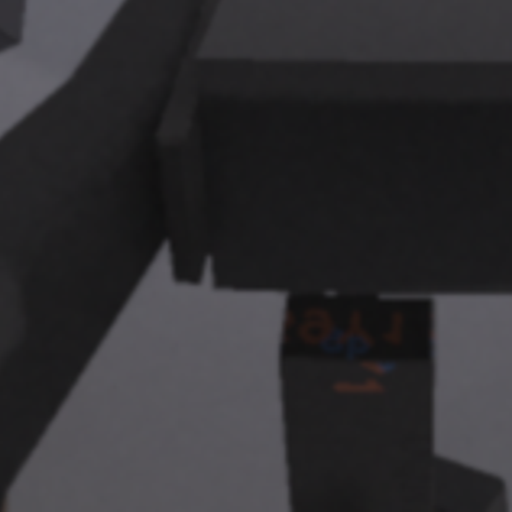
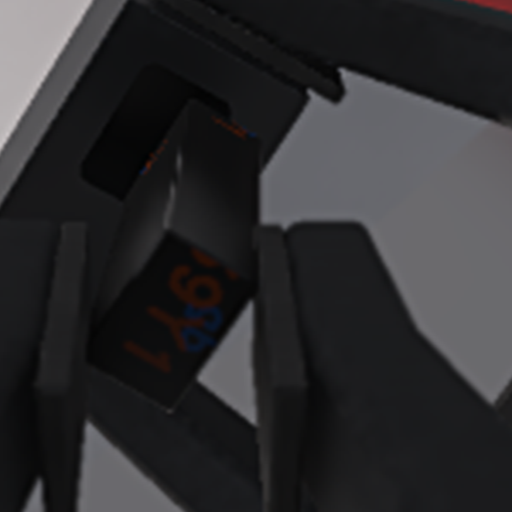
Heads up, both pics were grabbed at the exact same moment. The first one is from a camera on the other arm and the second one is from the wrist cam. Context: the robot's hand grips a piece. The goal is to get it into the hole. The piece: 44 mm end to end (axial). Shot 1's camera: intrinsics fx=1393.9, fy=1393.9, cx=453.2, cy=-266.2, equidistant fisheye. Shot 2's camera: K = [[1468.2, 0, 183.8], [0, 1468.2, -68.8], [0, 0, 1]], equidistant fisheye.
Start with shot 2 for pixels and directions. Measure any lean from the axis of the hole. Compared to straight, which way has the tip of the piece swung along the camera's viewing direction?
Away from the camera

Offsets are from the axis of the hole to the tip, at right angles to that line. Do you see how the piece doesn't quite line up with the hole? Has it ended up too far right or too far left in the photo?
It's ended up too far right.

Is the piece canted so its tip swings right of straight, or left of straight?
Right

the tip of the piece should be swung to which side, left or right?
left

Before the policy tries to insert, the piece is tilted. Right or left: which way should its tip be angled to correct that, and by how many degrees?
Left, 6 degrees

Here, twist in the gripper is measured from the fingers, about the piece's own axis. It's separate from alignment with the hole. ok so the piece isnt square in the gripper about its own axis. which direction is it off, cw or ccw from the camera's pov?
cw
